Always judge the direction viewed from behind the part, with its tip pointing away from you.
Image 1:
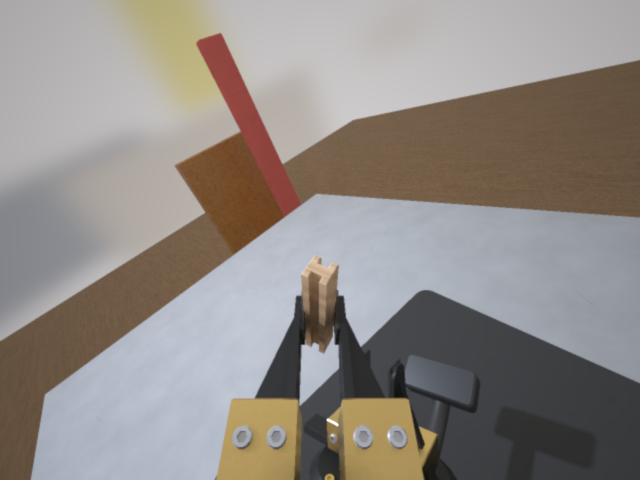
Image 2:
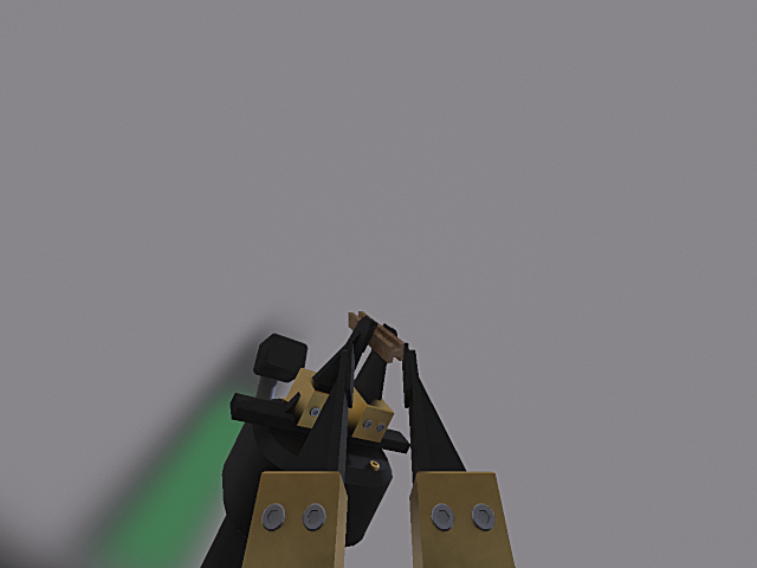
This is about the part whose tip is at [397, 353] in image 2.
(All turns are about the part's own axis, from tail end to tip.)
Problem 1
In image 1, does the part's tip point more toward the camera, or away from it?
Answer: Away
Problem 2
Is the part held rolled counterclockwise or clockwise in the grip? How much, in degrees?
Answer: 27° clockwise
